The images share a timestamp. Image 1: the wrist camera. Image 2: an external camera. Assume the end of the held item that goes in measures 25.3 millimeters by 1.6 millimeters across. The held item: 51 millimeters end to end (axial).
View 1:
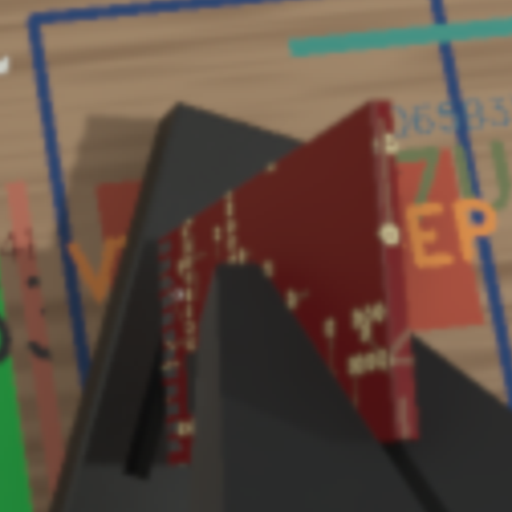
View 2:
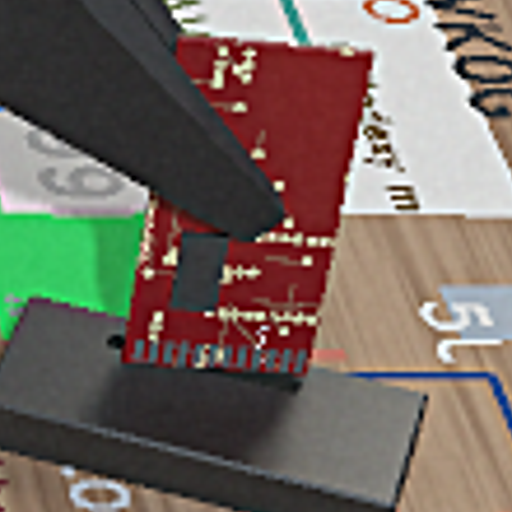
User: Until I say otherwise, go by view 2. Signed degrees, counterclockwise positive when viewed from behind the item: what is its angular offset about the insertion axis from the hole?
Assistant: +18
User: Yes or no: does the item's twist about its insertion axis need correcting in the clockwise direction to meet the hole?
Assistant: Yes
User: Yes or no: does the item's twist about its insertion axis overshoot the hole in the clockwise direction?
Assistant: No
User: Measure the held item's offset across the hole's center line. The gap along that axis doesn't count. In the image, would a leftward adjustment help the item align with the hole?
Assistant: Yes
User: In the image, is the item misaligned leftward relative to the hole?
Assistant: No
